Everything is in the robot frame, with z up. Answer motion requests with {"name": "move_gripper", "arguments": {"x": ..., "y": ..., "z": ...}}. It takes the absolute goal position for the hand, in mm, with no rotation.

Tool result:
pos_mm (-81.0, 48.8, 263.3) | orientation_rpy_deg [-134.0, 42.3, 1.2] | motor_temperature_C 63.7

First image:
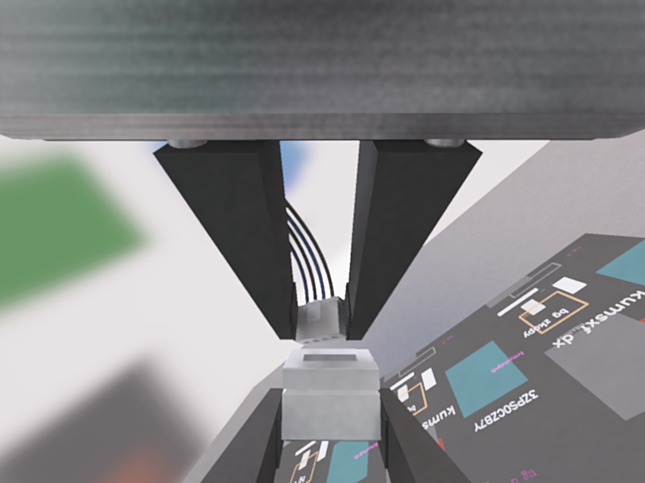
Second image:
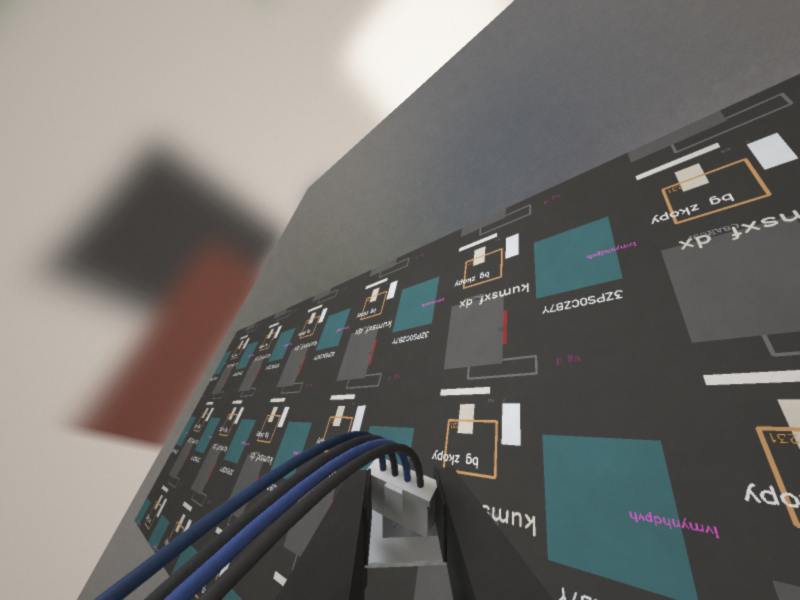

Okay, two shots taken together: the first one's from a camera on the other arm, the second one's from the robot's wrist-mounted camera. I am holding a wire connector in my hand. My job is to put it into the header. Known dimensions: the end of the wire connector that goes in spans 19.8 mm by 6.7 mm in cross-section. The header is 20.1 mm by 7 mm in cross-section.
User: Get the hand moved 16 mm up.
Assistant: {"name": "move_gripper", "arguments": {"x": -81.0, "y": 48.8, "z": 279.3}}
